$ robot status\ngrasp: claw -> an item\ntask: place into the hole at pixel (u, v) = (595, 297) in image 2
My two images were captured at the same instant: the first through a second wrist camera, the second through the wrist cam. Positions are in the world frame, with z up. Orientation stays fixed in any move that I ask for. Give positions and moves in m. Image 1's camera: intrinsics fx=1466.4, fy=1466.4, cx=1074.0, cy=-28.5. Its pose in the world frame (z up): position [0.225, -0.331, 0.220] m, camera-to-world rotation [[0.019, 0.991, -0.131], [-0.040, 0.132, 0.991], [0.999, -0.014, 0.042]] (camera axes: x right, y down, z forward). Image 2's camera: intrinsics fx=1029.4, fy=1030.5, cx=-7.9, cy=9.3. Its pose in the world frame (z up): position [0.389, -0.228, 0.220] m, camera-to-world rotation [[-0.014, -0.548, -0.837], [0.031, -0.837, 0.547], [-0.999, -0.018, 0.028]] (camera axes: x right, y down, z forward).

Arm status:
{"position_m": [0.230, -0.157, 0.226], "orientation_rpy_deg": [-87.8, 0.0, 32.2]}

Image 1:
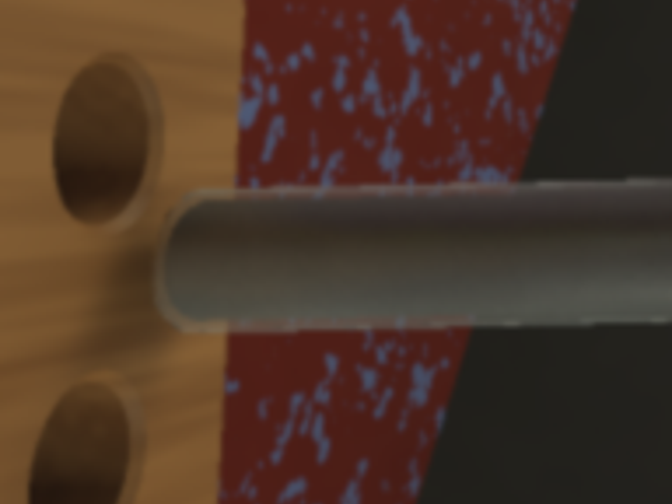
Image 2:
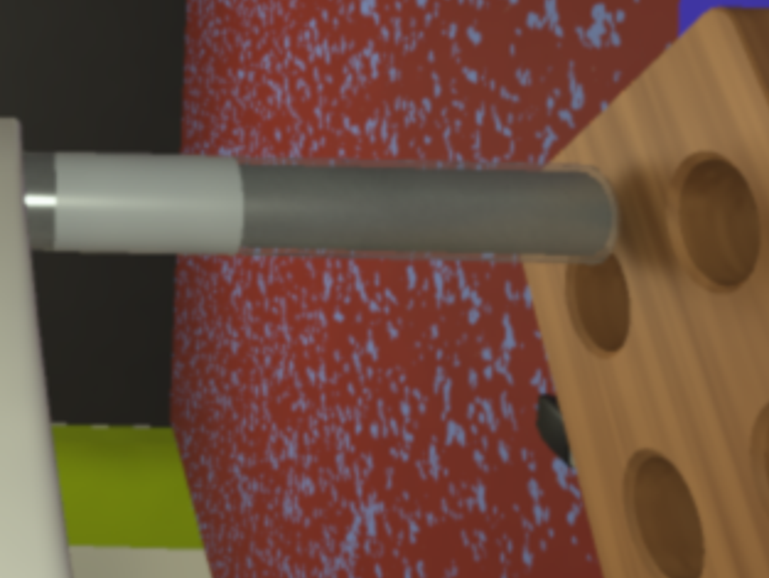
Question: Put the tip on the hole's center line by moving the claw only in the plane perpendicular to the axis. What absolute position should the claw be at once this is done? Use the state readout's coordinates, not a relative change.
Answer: [0.217, -0.166, 0.226]
